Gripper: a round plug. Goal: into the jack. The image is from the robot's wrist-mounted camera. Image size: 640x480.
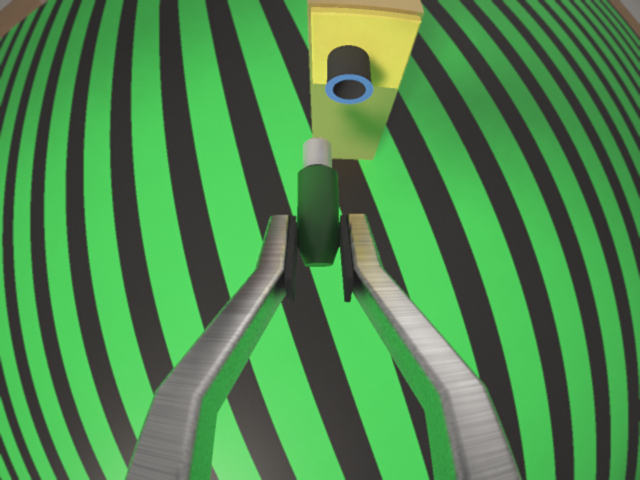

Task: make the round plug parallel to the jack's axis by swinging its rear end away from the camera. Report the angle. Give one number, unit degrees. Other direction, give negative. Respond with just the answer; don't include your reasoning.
+2
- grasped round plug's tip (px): [317, 142]
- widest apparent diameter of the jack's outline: 33 px
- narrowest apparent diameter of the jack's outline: 20 px
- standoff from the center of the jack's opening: 0.0097 m
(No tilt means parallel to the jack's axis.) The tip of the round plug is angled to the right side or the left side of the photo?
It is angled to the left side.
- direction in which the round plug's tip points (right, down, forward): [-0.01, -0.97, 0.23]
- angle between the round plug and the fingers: 35 degrees
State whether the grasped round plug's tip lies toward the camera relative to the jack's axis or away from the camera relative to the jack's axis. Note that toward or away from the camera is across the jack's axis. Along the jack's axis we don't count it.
away
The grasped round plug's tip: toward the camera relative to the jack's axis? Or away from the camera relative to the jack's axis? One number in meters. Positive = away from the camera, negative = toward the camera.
+0.0205
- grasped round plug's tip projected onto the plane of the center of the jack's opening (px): [317, 121]
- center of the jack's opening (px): [349, 89]
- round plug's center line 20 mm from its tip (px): [317, 189]
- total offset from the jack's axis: 0.0235 m
